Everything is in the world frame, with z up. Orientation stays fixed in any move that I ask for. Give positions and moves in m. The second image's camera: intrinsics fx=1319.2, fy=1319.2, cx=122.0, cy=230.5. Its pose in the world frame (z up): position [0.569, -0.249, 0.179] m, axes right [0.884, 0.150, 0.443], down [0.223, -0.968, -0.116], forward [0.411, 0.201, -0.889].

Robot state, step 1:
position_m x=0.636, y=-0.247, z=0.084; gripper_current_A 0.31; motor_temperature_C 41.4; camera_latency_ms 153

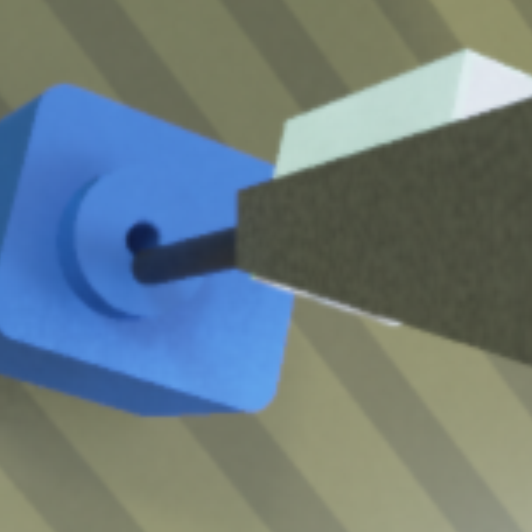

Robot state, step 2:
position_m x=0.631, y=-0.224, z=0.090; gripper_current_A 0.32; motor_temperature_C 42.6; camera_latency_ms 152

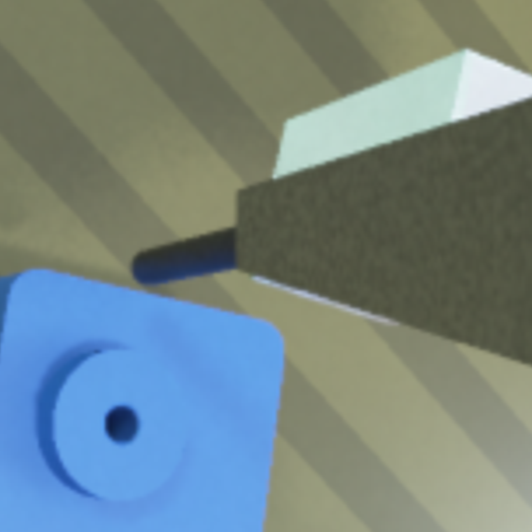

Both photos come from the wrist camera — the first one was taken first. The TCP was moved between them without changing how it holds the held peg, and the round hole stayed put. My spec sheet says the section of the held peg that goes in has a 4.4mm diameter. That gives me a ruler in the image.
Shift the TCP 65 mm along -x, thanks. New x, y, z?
x=0.566, y=-0.224, z=0.090

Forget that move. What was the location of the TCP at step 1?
x=0.636, y=-0.247, z=0.084

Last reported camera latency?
152 ms
